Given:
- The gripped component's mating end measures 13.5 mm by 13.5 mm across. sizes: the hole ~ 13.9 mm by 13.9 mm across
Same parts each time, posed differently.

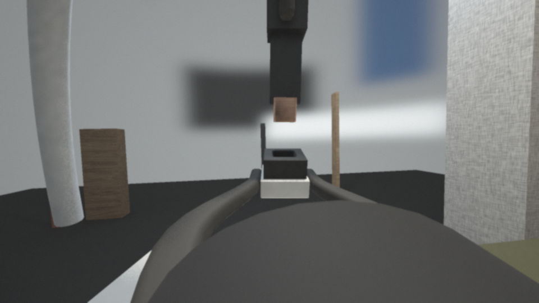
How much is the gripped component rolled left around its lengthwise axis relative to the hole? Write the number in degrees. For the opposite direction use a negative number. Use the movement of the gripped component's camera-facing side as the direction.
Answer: 1
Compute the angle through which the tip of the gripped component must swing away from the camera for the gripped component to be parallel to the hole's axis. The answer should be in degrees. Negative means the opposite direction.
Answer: 8
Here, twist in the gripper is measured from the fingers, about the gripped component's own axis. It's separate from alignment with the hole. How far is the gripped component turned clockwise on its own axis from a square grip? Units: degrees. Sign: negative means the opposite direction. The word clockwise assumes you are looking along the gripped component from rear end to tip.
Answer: -1
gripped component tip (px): (284, 122)

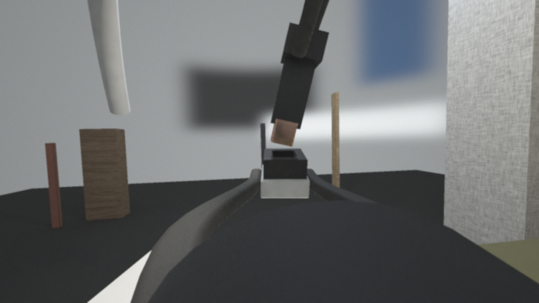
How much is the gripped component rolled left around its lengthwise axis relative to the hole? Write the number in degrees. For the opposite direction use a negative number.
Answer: -1
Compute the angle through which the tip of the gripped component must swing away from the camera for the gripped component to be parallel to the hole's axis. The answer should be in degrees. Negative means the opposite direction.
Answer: 9
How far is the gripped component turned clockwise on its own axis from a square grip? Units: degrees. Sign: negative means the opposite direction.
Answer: -13
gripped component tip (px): (280, 143)

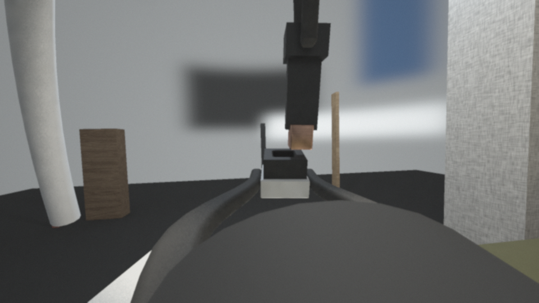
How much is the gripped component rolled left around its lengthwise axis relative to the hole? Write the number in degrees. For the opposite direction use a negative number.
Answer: 0
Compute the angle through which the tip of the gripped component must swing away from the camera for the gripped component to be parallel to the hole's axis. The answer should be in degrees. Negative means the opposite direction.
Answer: 4
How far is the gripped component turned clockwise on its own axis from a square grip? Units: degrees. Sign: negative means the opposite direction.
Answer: 0
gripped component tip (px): (299, 147)
